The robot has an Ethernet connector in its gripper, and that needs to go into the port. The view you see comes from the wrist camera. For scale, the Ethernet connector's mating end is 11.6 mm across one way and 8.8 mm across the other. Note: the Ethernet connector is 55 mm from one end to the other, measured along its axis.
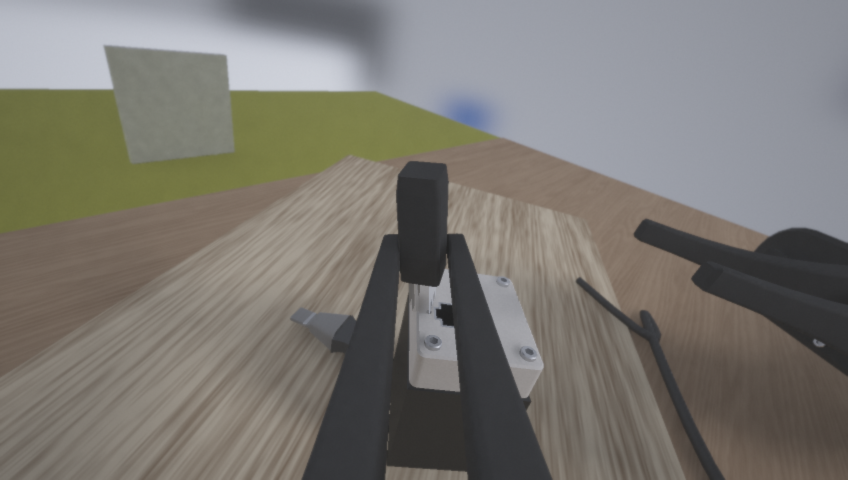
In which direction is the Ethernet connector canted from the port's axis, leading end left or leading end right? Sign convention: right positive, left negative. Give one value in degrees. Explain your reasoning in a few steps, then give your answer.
Leading end at (424, 303)
50 mm back along its center line: (423, 185)
If it were straight, that would be at (454, 185)
The difference has a component of 29.4 px left
At about 3.13 px/mm, that's 29.4 / 3.13 = 9.4 mm
Its tail end leans asin(9.4 / 50) = 11° that way, so its leading end points right
=> +11
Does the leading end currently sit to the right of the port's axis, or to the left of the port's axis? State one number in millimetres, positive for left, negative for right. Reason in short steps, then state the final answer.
Leading end at (424, 303), port at (450, 315)
Gap along the axis ≈ 1.6 mm
Pushed straight in, it lands at (423, 306)
Its miss has a component of 28.2 px left
Scale that way ≈ 2.57 px/mm
Offset = 28.2 / 2.57 = 11.0 mm
=> +11.0
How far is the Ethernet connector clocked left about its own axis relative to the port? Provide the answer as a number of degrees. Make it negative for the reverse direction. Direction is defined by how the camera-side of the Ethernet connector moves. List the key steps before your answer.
Across its leading end, its midline runs from (413, 301) to (435, 304)
Matched to the port, that would run from (413, 303) to (435, 302)
So it's rolled about 16° left
=> +16
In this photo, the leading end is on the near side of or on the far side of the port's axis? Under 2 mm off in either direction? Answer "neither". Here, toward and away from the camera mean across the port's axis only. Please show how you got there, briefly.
Leading end at (424, 303), port at (450, 315)
Gap along the axis ≈ 1.6 mm
Pushed straight in, it lands at (423, 306)
Its miss has a component of 1.0 px to the far side
Scale that way ≈ 1.69 px/mm
Offset = 1.0 / 1.69 = 0.6 mm
=> neither
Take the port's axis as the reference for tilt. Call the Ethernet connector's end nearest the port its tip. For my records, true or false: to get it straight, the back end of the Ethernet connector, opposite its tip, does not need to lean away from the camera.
False
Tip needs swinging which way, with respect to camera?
Toward the camera.
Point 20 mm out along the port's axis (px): (463, 274)
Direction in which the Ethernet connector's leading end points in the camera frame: [0.01, 0.84, 0.54]
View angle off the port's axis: 49 deg
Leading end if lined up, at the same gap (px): (451, 312)
